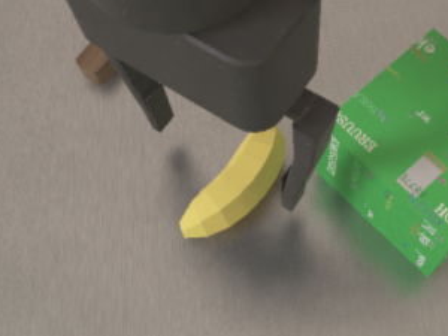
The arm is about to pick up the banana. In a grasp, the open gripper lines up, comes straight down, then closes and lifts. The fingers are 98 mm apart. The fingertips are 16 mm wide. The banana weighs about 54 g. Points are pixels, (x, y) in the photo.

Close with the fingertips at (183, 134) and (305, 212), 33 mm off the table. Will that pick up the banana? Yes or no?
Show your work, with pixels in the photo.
Way in: clear.
Between the pads: nothing. They close 4 mm short of it.
Answer: No
